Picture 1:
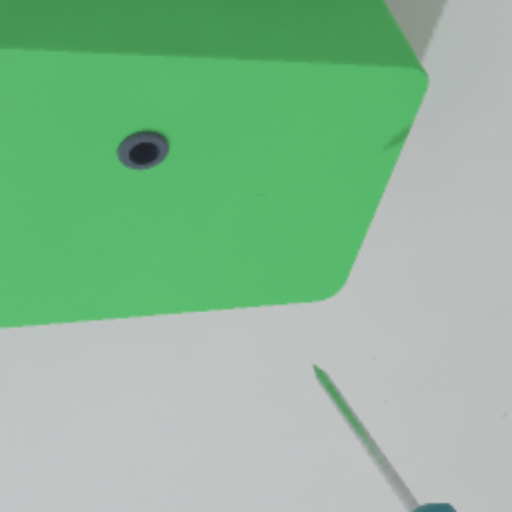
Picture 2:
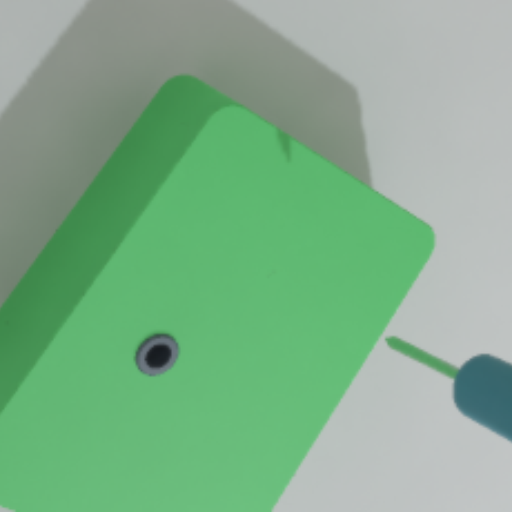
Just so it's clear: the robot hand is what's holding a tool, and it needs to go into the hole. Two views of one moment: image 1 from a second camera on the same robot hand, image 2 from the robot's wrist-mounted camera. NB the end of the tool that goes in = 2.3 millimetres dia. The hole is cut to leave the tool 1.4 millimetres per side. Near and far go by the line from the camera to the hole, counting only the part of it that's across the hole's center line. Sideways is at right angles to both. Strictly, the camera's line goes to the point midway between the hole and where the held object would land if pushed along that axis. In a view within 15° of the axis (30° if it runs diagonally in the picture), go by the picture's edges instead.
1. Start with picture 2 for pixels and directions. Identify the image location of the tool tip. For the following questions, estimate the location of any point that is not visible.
x=385, y=338
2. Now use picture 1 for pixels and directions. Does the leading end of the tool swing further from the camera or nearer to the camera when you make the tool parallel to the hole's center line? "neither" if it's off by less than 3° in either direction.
nearer
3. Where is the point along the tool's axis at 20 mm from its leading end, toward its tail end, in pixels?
x=367, y=442
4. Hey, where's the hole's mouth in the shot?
x=144, y=153
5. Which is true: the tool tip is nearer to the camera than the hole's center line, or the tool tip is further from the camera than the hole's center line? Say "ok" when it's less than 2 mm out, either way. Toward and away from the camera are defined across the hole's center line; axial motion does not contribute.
further
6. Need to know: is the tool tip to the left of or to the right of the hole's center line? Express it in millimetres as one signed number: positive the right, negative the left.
+14.1
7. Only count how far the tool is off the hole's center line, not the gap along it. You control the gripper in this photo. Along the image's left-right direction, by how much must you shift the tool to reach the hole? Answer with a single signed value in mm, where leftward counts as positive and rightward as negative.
+14.1 mm
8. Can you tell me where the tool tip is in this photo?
x=313, y=364
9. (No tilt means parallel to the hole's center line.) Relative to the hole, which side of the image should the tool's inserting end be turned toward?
Right
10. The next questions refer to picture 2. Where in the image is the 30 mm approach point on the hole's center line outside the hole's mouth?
x=206, y=421
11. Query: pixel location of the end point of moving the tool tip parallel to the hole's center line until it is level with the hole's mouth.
x=322, y=285
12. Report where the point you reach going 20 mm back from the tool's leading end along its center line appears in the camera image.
x=430, y=360
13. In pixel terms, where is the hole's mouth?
x=158, y=356
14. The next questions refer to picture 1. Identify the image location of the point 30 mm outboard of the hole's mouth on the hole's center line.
x=189, y=284
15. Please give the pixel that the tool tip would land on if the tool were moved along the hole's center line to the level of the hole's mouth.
x=263, y=241
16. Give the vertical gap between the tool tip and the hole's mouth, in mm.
30.8
